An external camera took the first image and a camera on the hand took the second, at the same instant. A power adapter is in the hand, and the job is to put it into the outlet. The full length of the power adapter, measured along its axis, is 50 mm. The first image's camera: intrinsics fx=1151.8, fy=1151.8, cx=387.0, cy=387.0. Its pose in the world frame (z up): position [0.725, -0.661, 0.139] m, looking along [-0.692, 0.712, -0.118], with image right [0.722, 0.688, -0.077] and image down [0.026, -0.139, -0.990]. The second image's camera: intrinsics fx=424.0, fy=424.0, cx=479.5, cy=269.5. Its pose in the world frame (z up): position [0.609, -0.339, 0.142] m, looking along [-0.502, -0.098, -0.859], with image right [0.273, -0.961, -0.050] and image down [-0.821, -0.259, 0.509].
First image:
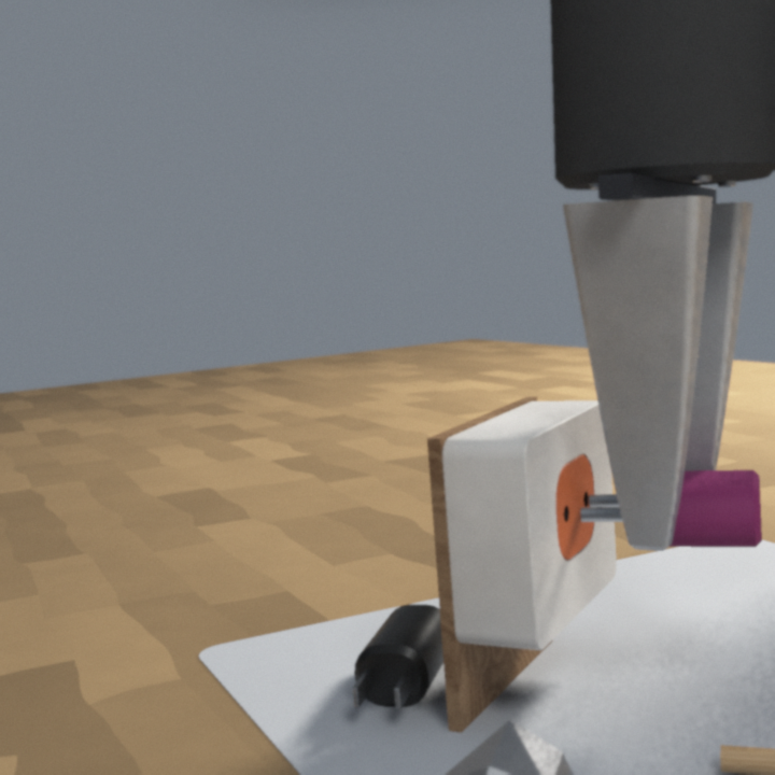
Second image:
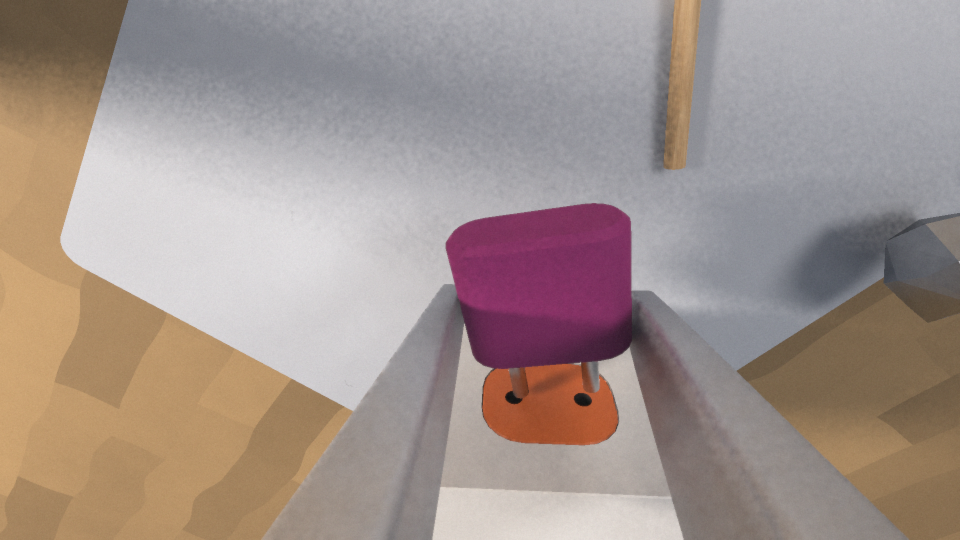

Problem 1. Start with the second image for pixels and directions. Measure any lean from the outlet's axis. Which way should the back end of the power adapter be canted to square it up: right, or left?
It should be canted right.
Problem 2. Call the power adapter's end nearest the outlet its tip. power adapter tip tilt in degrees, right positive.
10
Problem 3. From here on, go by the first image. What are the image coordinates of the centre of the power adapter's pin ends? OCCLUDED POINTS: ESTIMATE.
(584, 507)
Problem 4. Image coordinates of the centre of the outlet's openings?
(576, 506)
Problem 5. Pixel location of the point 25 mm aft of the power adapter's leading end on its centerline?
(669, 507)
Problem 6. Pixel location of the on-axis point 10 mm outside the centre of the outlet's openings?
(608, 507)
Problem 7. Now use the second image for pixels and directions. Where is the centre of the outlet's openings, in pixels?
(548, 398)
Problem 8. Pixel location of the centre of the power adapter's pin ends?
(555, 390)
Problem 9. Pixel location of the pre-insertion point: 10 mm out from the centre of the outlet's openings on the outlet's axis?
(551, 371)
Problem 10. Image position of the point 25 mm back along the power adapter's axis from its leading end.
(546, 318)
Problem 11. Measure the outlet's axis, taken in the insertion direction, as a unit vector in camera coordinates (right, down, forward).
[0.01, 0.86, 0.51]
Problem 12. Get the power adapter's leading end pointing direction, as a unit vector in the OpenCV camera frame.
[0.18, 0.85, 0.49]
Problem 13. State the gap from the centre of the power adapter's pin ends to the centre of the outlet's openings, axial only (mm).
3.1
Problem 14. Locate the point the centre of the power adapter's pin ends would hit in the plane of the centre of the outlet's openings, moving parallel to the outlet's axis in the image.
(554, 398)
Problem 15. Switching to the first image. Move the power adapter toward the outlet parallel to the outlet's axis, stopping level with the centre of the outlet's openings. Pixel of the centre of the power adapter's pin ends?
(574, 507)
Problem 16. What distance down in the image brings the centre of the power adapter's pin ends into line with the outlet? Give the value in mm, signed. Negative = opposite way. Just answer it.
-0.3
